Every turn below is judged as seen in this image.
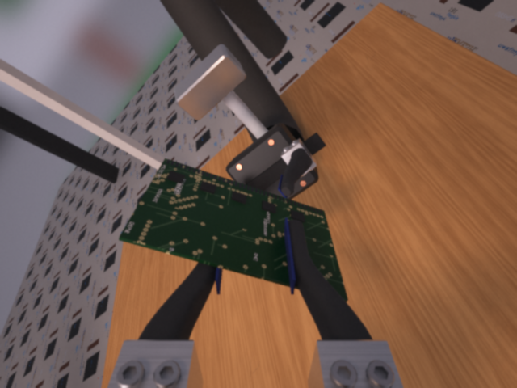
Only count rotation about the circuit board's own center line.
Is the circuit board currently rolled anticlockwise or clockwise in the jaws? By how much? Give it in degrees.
clockwise, 20.6°
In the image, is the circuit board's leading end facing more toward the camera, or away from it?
away
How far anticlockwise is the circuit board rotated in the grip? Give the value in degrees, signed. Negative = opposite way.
-20.6
